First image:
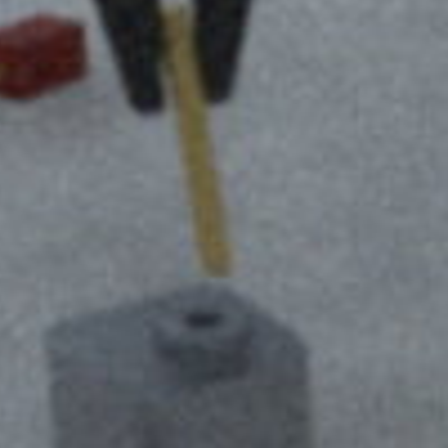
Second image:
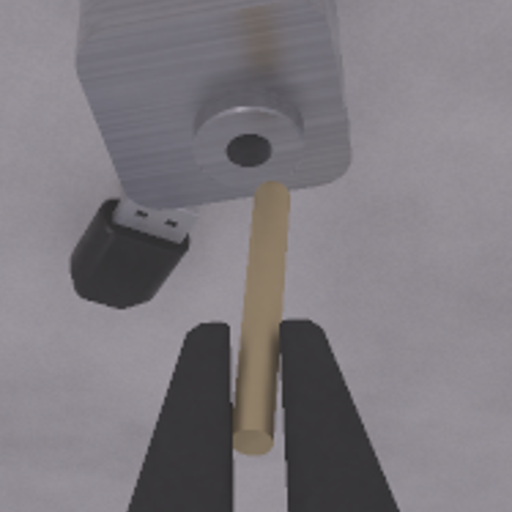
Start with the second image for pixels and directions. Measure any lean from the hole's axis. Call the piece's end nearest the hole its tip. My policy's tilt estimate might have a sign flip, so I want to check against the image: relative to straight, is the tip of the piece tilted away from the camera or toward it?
The tip is tilted away from the camera.
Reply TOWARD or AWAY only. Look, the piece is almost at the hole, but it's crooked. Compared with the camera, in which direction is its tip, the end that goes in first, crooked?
AWAY
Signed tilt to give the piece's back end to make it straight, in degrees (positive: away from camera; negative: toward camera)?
+5.6°
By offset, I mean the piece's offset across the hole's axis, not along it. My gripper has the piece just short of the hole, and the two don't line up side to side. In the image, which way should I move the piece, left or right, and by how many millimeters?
Left, 2.8 mm
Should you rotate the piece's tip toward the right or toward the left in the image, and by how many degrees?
Toward the left, 5.2°
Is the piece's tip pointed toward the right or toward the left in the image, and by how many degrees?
Toward the right, 5.2°
